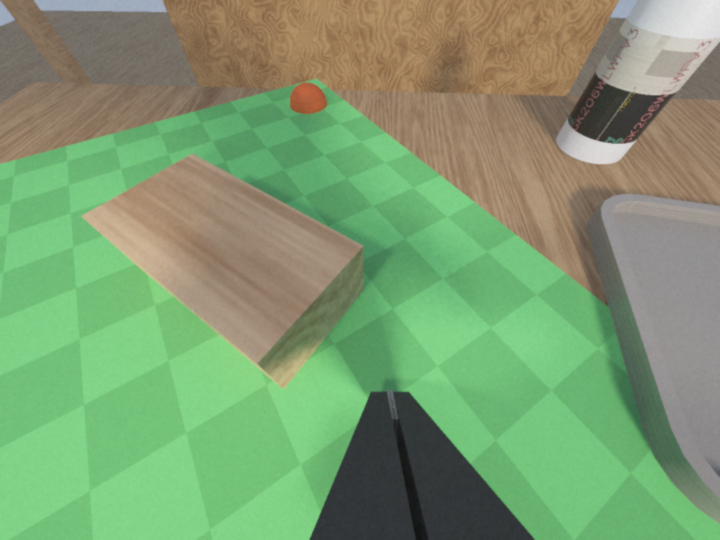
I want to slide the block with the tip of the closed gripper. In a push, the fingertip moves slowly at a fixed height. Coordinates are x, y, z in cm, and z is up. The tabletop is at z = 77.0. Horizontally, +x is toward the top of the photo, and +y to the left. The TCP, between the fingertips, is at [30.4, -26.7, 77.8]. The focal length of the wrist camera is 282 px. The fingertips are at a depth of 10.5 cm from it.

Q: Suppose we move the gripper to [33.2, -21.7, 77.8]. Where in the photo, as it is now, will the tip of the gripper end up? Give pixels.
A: [267, 331]

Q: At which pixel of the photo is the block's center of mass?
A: [231, 256]

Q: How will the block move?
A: It slides, and turns clockwise by about 10° (seen from above).

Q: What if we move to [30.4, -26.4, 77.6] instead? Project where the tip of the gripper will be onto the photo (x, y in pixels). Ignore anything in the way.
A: [379, 403]
